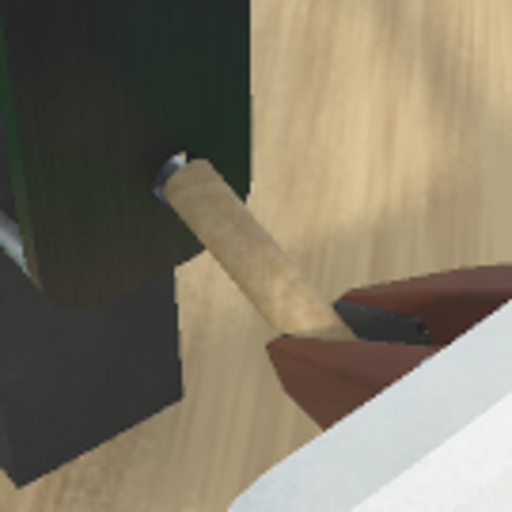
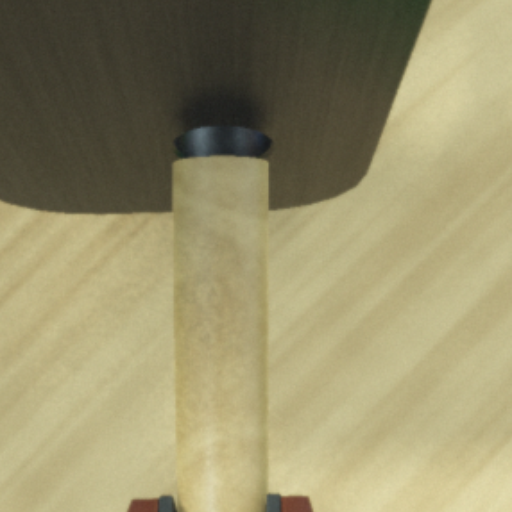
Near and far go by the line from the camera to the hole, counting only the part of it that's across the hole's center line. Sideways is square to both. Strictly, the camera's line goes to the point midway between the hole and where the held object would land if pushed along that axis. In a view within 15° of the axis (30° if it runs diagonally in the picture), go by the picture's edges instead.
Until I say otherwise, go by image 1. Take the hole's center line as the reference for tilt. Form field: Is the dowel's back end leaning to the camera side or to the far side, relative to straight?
The back end leans 13° to the far side.
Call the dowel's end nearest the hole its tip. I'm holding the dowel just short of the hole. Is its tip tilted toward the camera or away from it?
Toward the camera.
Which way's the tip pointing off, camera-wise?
Toward the camera.
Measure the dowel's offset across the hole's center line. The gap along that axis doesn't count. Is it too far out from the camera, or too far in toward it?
Too far in toward the camera, 1.7 mm.
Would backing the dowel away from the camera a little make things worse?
No
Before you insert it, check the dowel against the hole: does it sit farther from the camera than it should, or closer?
Closer
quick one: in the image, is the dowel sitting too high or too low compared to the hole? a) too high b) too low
a
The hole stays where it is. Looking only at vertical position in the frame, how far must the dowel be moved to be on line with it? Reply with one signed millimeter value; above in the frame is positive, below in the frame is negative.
-0.9 mm
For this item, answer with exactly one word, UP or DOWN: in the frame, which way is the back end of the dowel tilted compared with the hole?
DOWN
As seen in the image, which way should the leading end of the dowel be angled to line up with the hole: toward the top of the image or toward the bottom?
bottom
